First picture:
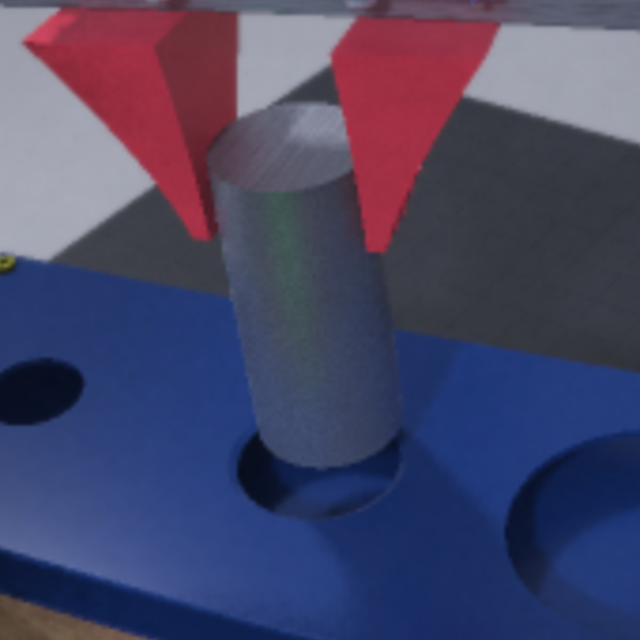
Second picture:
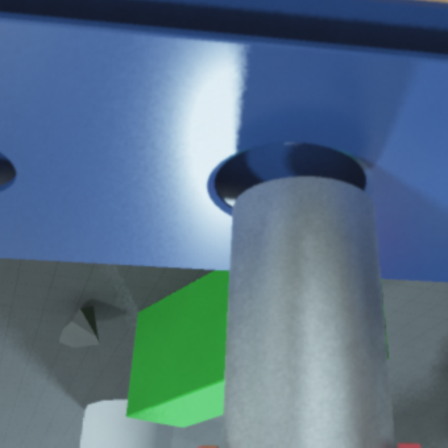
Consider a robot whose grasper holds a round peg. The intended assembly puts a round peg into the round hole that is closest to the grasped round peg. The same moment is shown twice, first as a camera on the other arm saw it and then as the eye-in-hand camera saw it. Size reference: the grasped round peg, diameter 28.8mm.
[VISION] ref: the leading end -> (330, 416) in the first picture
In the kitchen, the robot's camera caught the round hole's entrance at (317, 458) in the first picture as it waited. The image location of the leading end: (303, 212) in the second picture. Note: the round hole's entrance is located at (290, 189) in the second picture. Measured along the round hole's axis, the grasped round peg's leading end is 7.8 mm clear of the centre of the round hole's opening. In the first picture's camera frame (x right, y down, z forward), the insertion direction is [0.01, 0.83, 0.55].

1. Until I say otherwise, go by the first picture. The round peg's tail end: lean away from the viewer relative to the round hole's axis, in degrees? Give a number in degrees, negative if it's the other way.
-1
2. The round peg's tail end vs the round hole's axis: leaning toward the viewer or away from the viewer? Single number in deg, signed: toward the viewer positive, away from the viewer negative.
1
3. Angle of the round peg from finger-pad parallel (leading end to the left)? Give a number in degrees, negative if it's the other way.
-1
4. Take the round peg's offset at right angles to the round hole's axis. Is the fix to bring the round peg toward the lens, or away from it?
Toward the lens, 2.7 mm.
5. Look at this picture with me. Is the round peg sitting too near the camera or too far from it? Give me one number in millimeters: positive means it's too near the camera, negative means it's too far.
-2.7 mm
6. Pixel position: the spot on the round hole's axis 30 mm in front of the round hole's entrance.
(299, 338)
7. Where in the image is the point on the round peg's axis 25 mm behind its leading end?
(314, 316)
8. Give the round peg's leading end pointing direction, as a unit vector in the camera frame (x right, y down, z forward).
[0.02, 0.82, 0.57]
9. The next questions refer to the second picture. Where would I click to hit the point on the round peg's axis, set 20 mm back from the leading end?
(305, 308)
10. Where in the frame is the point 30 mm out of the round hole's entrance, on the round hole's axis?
(292, 326)
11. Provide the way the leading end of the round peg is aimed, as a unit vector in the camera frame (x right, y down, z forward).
[0.00, -0.83, 0.56]
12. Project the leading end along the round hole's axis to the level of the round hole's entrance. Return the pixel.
(302, 179)
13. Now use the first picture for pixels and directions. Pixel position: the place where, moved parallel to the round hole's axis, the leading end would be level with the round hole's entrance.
(334, 446)
